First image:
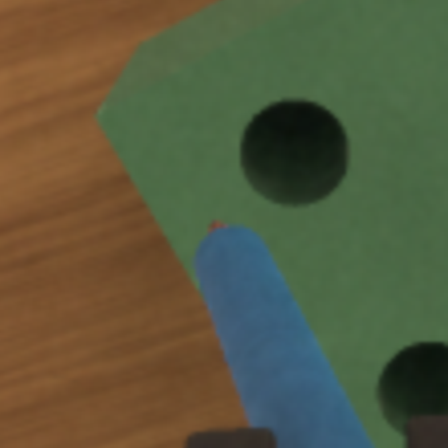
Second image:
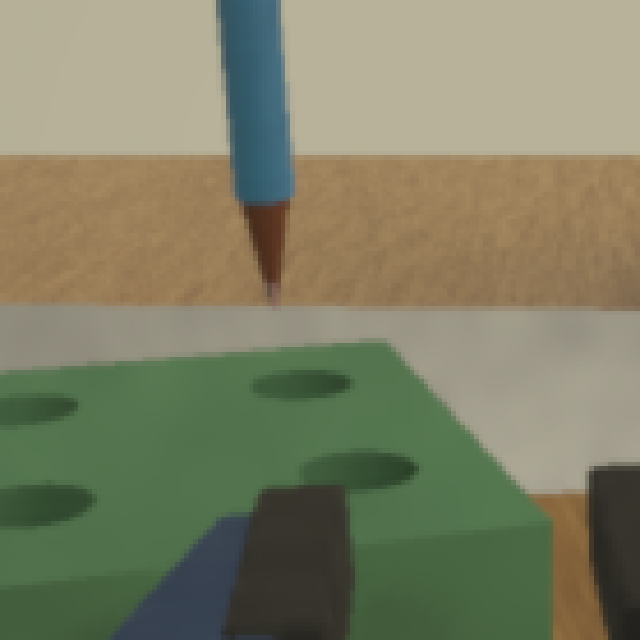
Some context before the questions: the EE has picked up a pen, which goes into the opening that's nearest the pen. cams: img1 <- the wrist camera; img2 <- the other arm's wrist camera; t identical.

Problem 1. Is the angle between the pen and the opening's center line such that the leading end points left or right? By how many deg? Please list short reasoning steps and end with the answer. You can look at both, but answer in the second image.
Leading end at (274, 308)
30 mm back along its center line: (256, 99)
If it were straight, that would be at (267, 92)
The difference has a component of 10.5 px left
At about 7.61 px/mm, that's 10.5 / 7.61 = 1.4 mm
Its tail end leans asin(1.4 / 30) = 3° that way, so its leading end points right
So: Right, 3 deg
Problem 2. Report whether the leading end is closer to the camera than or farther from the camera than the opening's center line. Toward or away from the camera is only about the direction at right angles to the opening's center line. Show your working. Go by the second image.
The second image: leading end at (274, 308), opening at (301, 384)
The first image: leading end at (214, 223), opening at (294, 153)
Let g be the gap along the axis, d the offset away from the second image's camera, and s the offset to the right in the second image
s ≈ -3.2 mm
In the second image it looks 10.6 mm out along the axis: 0.96 g + 0.28 d = 10.6
In the first image it looks -9.3 mm across the axis (right is positive): -0.94 d - 0.35 s = -9.3
Solving: g = 7.8 mm, d = 11.1 mm
So: Farther
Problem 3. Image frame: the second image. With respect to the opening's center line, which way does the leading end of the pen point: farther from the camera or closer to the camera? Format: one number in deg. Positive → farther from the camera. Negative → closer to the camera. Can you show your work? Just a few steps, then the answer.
If it were straight, the pen would be seen about 76° from end-on
It's seen about 68° from end-on
Its tail end leans 76 - 68 = 8° closer to the camera, so its leading end points farther from the camera
So: 8
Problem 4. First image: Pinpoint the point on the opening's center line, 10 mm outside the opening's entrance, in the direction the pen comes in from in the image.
(294, 171)
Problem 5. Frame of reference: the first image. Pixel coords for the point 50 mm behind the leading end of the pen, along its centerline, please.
(275, 361)
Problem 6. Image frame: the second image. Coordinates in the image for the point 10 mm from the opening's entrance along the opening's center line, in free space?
(299, 311)
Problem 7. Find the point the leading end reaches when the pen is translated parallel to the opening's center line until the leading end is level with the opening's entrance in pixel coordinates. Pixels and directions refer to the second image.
(276, 362)
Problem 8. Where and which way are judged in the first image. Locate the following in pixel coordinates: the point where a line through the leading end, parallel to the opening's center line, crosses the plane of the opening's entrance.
(217, 207)
